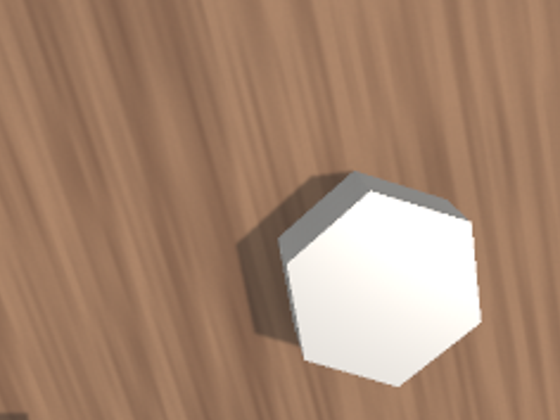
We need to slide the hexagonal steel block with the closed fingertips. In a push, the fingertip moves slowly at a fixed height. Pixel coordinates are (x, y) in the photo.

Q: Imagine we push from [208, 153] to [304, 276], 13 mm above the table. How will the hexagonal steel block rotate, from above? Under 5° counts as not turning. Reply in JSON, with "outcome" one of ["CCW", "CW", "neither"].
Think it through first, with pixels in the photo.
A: In the photo, it goes mostly down.
The center of mass is at [376, 279]. Projected to the push's height, it's at [380, 286].
The push's line passes left of the center of mass.
Pushing down, left of the center of mass, turns it counterclockwise.
Answer: {"outcome": "CCW"}
